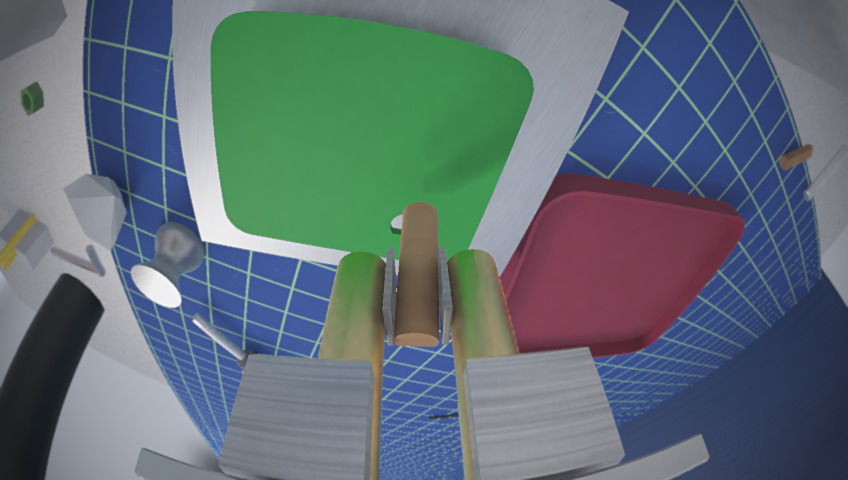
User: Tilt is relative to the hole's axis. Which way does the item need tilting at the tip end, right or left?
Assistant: Left
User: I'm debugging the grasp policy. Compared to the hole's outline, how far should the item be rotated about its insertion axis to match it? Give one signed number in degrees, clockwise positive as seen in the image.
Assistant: 14°
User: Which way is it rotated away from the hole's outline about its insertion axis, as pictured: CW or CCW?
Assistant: CCW
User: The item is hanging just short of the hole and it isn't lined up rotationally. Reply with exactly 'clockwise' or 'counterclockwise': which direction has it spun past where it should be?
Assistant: counterclockwise
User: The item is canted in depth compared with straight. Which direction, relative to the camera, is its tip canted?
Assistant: Toward the camera
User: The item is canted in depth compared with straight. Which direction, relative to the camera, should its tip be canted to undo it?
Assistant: Away from the camera
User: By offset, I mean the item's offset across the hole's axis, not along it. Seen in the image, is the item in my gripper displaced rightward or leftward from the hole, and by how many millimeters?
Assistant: Rightward, 4.1 mm
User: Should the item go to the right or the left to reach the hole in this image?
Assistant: The left
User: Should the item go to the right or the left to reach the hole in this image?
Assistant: The left
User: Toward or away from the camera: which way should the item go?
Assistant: Away from the camera
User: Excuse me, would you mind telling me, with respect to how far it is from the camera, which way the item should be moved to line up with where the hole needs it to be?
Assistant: Farther from the camera
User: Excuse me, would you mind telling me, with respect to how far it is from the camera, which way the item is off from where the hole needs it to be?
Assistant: Too near the camera
